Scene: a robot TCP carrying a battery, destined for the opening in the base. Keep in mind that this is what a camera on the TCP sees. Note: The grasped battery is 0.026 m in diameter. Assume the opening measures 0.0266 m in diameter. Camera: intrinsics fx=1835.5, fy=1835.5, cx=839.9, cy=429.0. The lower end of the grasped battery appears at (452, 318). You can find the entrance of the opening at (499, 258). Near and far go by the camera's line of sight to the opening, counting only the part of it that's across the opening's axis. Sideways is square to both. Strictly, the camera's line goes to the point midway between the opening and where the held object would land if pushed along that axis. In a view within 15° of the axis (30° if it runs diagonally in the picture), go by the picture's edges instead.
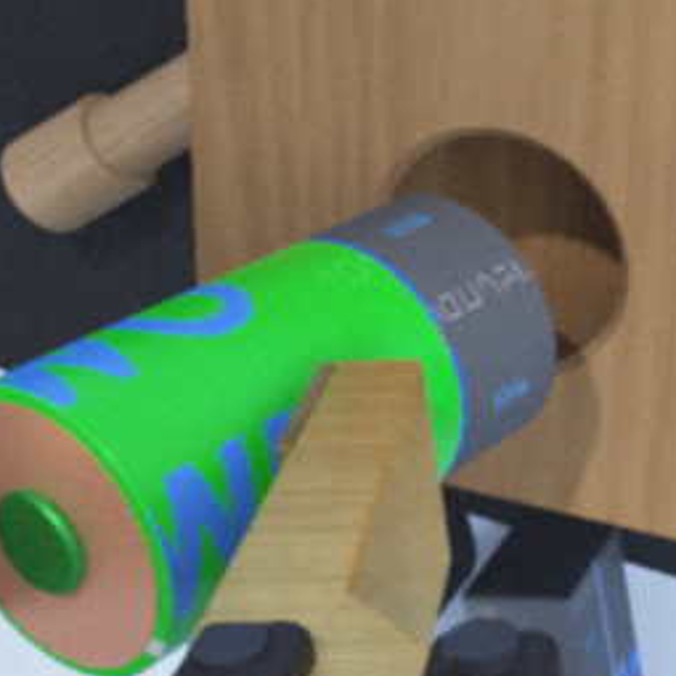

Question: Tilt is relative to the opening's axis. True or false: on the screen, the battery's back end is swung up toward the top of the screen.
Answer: True
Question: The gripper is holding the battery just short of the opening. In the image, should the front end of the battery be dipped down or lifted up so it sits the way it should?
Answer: up
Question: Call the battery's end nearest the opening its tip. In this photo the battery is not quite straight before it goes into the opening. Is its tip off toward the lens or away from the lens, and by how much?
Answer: Toward the lens, 11°
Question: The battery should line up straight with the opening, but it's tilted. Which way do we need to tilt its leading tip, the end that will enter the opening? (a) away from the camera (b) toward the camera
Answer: a
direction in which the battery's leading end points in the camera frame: [0.47, -0.40, 0.79]
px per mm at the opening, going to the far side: 8.0
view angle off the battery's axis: 46 degrees
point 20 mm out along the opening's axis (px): (421, 334)
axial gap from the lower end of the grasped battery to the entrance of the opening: 13.0 mm
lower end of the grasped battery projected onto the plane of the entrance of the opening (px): (500, 270)
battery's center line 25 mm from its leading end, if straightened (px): (339, 430)
